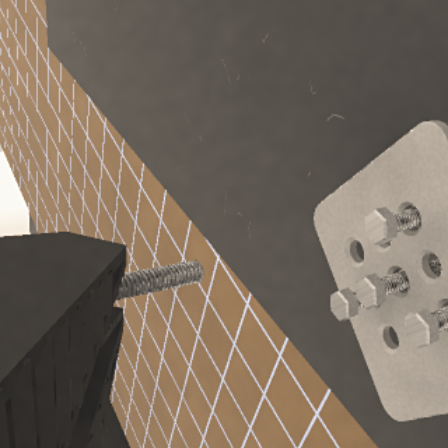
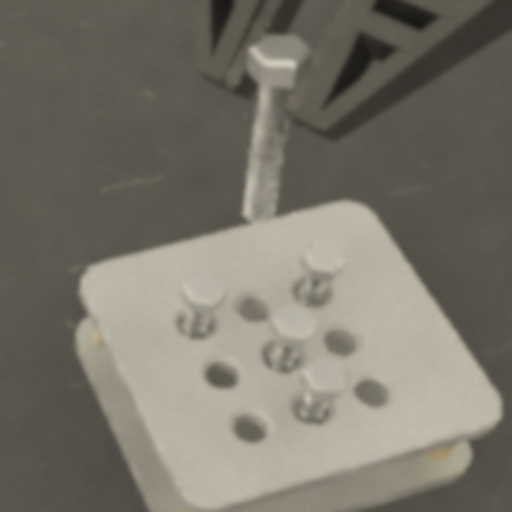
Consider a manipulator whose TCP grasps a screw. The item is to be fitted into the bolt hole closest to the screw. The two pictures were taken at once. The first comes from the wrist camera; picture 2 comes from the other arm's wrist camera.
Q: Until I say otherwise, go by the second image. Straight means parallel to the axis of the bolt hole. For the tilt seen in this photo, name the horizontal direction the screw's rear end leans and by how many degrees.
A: Left, 6°
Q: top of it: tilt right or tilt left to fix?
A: right
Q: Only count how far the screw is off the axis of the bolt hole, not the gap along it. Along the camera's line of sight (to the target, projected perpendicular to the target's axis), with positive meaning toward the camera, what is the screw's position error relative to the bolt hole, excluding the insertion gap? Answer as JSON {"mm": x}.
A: {"mm": 3.1}
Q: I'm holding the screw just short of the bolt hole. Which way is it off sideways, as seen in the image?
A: Left.
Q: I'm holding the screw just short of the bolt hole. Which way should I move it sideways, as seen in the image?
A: Right.
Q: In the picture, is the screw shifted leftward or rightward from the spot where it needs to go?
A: It's shifted leftward.
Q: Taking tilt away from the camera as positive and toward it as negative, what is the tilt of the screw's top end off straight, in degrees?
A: +7°
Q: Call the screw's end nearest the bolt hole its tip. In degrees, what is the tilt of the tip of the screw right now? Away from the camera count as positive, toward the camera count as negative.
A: -7°
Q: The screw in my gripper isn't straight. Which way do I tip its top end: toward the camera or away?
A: Toward the camera.
